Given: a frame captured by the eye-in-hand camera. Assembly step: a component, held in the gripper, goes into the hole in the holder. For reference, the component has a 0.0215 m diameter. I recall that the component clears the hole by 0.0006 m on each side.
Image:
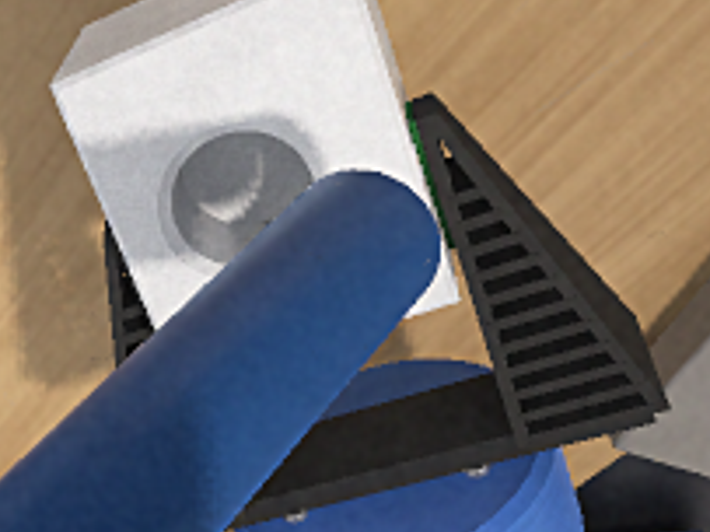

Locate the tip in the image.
[362, 243]

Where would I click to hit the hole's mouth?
[241, 204]

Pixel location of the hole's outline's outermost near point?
[243, 135]

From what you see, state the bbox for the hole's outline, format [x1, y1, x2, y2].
[169, 134, 314, 270]

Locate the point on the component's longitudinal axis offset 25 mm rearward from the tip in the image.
[280, 329]

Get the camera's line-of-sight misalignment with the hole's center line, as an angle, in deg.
21°

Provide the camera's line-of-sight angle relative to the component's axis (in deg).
34°

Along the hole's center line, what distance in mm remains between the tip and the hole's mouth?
28 mm

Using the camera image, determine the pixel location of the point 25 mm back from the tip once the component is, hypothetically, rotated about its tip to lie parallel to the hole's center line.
[366, 321]

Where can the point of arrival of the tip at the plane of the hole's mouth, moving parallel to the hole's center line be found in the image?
[359, 173]

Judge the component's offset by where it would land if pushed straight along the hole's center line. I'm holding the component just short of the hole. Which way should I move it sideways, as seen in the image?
Left.

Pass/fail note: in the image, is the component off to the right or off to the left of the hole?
Off to the right

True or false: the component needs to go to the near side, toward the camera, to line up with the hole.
False

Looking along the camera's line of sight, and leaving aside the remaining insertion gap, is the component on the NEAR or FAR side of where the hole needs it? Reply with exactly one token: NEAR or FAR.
NEAR

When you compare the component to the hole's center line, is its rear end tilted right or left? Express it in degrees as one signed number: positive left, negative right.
24

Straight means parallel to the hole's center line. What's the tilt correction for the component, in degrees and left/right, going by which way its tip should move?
24° left

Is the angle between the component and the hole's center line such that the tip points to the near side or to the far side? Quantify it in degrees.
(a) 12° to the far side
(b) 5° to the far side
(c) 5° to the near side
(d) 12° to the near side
c

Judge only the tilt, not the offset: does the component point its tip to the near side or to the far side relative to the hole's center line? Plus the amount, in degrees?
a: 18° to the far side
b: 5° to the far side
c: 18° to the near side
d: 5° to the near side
d

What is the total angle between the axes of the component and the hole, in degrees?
24°
